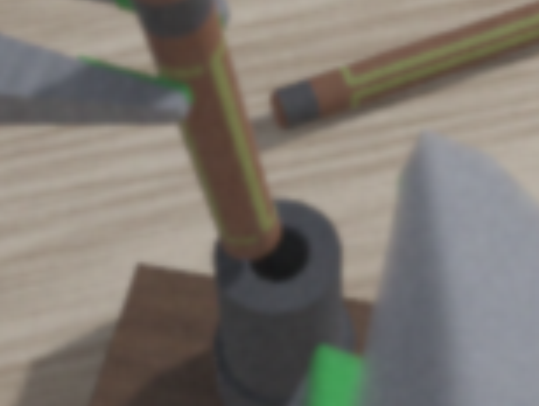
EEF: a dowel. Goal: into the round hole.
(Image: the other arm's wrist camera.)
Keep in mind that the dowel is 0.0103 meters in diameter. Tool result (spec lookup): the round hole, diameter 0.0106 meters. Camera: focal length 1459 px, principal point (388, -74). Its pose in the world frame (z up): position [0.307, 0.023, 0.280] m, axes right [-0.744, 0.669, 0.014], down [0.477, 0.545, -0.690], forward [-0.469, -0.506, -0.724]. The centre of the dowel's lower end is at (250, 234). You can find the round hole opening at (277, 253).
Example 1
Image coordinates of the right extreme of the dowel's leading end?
(272, 231)

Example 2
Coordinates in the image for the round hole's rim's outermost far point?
(274, 226)

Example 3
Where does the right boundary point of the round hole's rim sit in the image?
(308, 250)

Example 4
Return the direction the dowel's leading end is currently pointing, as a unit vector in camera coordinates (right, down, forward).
[0.06, 0.59, 0.81]

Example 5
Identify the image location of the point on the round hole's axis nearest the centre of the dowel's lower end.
(276, 243)

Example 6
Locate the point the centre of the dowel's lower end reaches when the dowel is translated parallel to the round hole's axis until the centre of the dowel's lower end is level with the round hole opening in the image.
(251, 244)

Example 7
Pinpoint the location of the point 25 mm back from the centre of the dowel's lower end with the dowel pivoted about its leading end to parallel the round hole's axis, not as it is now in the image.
(241, 148)

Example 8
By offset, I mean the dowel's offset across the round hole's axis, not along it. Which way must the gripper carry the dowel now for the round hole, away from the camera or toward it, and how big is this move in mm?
Toward the camera, 2 mm.

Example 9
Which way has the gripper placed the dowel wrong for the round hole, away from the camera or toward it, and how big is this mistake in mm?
Away from the camera, 2 mm.

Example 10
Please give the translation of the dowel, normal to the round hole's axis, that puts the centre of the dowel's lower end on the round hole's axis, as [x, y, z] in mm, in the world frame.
[-2.2, 4.3, 0.0]

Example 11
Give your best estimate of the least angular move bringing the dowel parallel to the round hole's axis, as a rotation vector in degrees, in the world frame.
[3, -8, 0]

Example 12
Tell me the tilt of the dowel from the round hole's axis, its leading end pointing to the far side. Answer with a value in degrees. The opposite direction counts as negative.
6.9

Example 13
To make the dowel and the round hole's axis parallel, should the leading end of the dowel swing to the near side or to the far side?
near side

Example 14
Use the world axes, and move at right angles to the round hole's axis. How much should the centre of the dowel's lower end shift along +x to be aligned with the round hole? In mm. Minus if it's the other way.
-2

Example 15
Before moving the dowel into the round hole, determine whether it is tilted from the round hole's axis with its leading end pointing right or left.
right

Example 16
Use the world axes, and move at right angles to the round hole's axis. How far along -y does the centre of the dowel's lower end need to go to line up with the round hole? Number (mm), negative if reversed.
-4

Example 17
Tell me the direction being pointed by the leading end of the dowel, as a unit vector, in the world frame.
[-0.14, -0.05, -0.99]

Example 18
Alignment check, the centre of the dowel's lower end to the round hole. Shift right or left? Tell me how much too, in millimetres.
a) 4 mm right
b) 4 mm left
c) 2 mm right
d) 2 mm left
a
